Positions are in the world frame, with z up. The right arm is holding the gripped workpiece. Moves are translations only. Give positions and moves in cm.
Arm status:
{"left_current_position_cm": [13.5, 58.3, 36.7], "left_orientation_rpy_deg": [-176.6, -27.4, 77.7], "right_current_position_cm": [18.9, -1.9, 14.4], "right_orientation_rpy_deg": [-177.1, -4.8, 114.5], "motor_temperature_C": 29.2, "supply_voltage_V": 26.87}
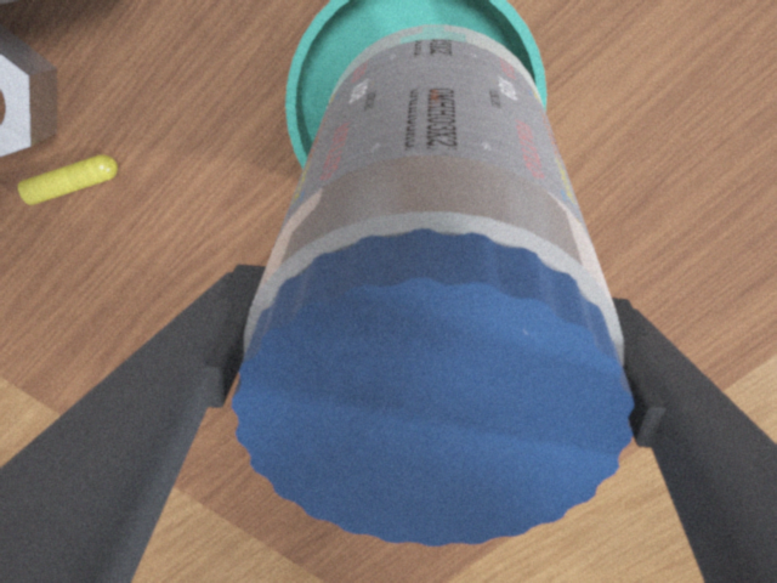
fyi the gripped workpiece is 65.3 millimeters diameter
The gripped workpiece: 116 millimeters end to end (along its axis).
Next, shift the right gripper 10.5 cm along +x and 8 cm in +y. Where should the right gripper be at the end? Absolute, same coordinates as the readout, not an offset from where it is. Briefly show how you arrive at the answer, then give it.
Now at [18.9, -1.9, 14.4]
Move by [10.5, 8.0, 0.0]
x: 18.9 + 10.5 = 29.4
y: -1.9 + 8.0 = 6.1
z: 14.4 + 0.0 = 14.4
Answer: [29.4, 6.1, 14.4]

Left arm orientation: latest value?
[-176.6, -27.4, 77.7]
